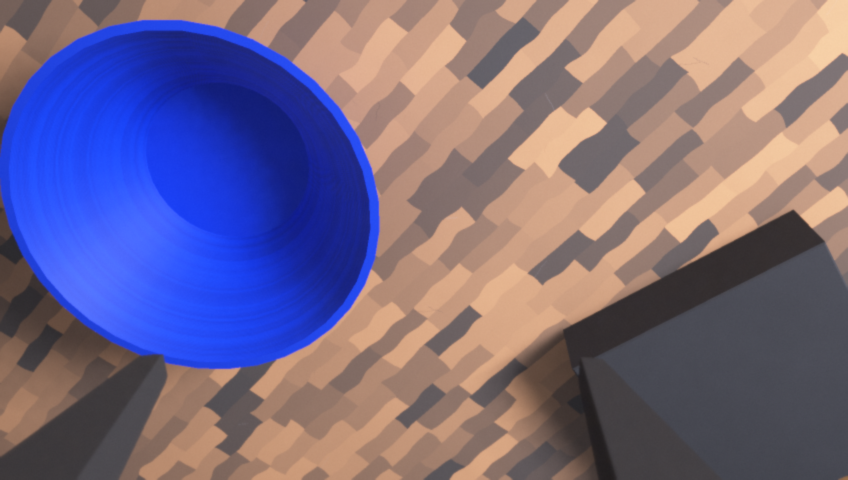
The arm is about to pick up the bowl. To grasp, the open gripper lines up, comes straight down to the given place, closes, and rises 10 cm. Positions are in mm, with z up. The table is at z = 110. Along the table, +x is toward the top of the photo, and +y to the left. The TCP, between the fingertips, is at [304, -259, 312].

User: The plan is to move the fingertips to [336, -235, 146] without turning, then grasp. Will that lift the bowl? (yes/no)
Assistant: no

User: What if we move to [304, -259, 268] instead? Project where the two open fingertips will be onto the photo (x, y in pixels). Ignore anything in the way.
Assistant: [226, 258] and [552, 259]

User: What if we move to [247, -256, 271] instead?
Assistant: [238, 451] and [529, 455]
